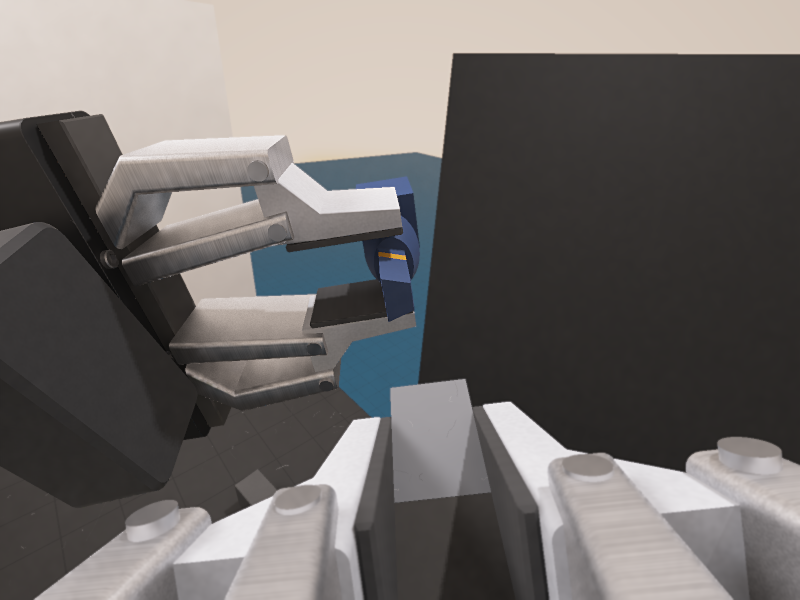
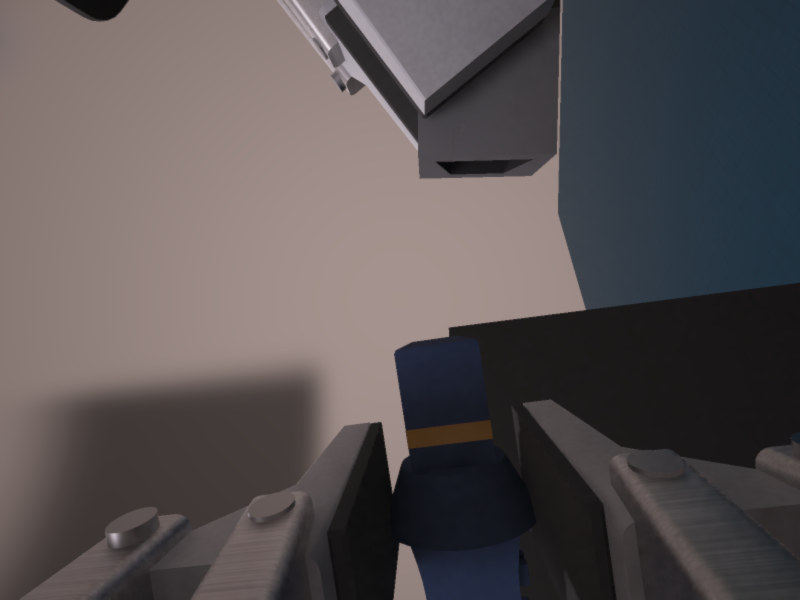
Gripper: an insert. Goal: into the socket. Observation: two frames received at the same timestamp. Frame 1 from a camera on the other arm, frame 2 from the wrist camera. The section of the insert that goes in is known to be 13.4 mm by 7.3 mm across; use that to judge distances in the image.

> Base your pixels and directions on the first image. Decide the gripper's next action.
Tilt the insert's rear end 2° right and 8° toward the camera, pivoting on its leading end. Move the insert 5 mm right and 8 mm away from the camera. Then push it straight in.
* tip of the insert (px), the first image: (398, 299)
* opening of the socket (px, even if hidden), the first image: (431, 415)
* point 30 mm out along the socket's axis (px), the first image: (419, 318)
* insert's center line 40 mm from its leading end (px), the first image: (390, 239)
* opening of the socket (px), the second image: (480, 167)
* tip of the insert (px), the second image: (434, 341)
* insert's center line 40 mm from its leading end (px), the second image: (469, 574)
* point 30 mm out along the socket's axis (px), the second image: (478, 341)
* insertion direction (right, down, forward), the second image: [-0.01, -1.00, -0.08]
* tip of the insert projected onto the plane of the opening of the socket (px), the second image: (434, 161)
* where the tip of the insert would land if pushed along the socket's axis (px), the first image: (405, 394)
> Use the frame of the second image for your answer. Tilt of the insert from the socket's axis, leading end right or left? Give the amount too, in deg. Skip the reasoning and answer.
left, 8°
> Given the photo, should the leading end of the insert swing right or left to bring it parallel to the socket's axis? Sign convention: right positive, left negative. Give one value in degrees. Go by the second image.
8
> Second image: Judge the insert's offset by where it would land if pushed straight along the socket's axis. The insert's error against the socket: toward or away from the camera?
Toward
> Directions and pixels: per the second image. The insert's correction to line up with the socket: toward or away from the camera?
Away
